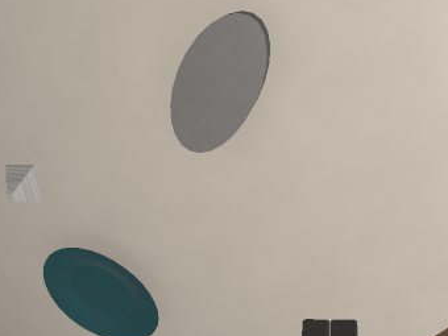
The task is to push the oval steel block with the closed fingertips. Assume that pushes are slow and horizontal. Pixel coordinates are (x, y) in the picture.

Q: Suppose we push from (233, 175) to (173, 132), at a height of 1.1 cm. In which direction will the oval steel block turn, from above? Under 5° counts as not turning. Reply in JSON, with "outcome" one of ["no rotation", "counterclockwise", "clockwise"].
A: {"outcome": "clockwise"}
